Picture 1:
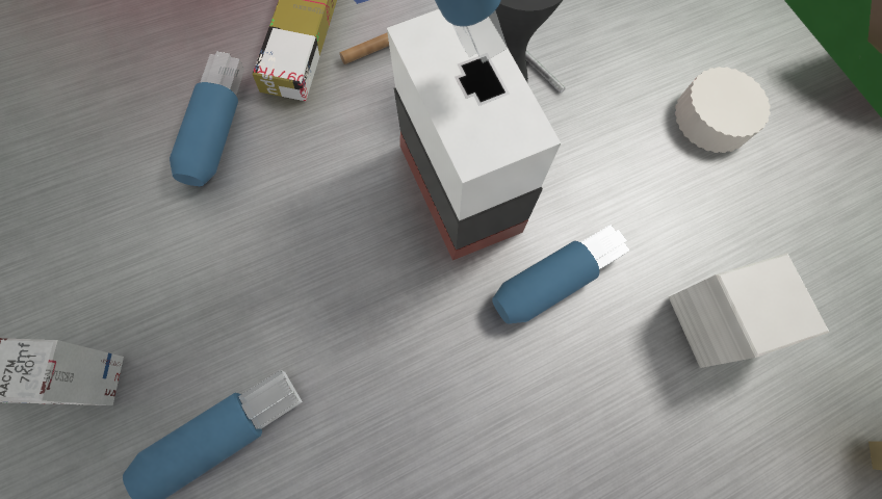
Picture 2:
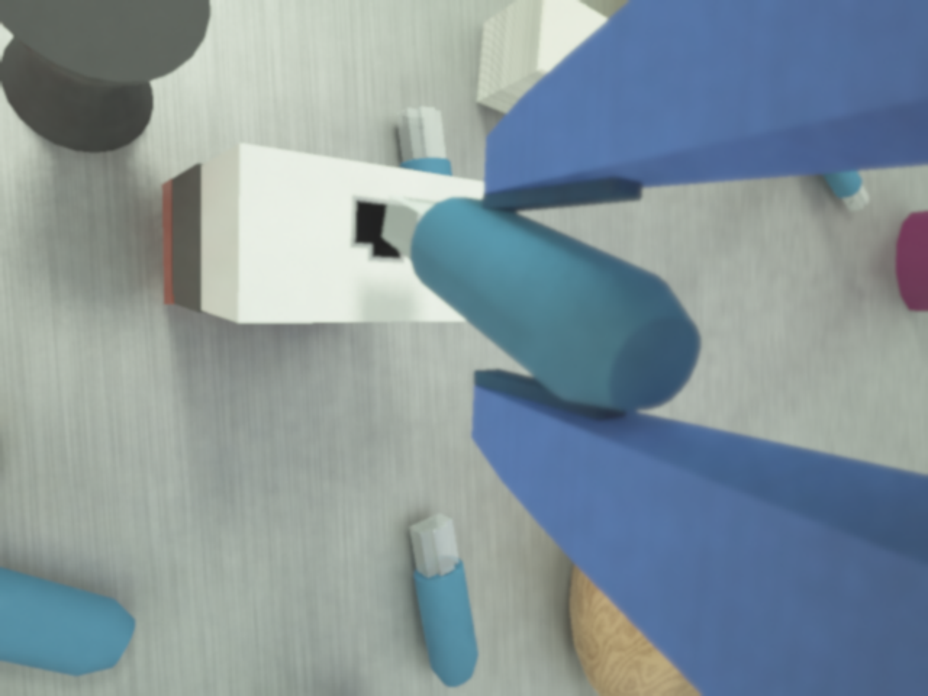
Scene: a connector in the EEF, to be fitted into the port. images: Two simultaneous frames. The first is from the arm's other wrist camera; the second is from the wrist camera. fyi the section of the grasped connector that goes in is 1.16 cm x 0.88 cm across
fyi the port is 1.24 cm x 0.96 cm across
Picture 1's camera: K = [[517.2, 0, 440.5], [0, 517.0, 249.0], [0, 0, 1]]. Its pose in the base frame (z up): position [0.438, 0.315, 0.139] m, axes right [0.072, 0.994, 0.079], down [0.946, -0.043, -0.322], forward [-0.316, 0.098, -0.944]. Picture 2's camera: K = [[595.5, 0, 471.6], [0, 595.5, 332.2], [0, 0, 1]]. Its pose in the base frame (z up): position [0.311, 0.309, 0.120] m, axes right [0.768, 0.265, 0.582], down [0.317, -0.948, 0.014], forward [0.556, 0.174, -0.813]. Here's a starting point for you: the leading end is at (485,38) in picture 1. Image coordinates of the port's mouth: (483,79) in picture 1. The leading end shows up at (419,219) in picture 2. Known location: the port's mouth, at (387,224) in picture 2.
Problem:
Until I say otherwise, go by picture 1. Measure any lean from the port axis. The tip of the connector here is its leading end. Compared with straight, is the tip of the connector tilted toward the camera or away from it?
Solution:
The tip is tilted 4° away from the camera.
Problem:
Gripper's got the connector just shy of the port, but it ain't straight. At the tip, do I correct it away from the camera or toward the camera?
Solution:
Toward
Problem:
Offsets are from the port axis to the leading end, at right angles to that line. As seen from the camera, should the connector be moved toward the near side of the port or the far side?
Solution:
near
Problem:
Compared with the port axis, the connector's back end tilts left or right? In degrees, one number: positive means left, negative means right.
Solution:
17
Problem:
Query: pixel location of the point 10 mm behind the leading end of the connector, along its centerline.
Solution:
(474,11)
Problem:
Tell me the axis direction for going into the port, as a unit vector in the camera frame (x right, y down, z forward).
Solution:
[0.00, 0.29, 0.96]
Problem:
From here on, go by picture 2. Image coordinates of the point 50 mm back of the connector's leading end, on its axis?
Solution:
(635,352)
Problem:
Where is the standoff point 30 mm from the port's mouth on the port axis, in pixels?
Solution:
(488,215)
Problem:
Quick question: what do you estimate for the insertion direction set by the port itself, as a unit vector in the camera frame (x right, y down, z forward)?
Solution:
[-0.58, -0.10, 0.81]
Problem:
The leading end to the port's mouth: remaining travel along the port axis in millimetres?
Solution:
13.8 mm
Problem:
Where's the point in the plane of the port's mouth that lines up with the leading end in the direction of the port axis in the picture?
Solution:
(379,223)
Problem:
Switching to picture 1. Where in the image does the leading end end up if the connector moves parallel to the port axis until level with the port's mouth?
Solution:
(481,74)
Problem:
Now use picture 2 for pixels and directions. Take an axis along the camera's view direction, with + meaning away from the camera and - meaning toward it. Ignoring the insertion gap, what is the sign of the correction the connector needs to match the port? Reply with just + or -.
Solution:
+
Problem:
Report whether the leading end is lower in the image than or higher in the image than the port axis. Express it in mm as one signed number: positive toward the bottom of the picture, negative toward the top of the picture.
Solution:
-0.4
